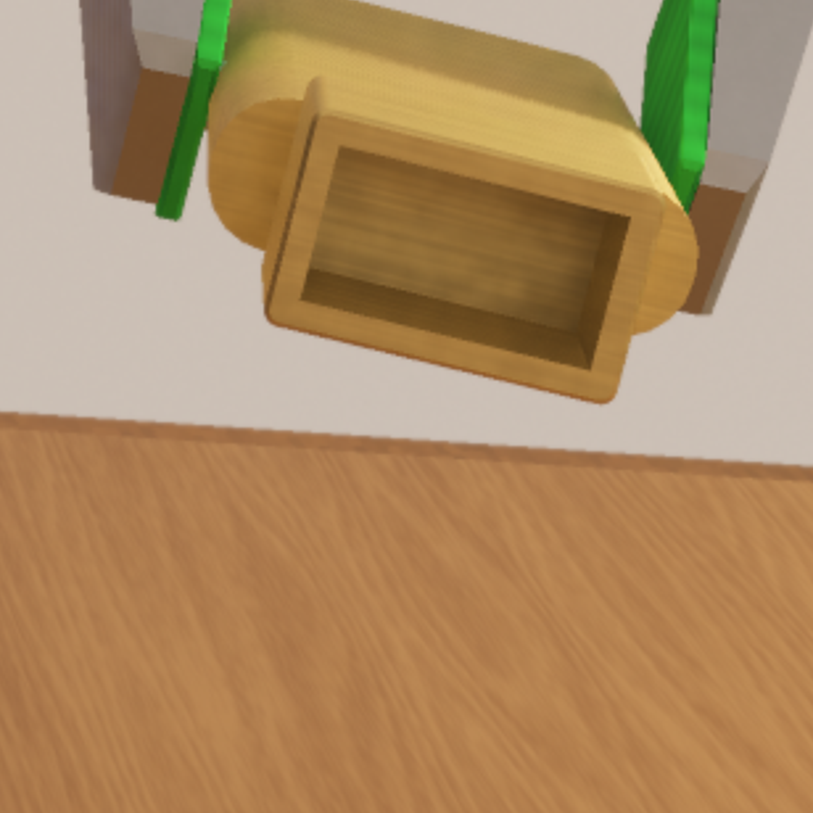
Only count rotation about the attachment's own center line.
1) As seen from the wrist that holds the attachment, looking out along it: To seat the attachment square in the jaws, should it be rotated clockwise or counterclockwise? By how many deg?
Clockwise, 2°
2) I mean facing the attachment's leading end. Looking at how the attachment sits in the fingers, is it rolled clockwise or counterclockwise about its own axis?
Clockwise
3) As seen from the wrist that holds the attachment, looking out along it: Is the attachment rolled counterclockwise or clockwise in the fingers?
Counterclockwise
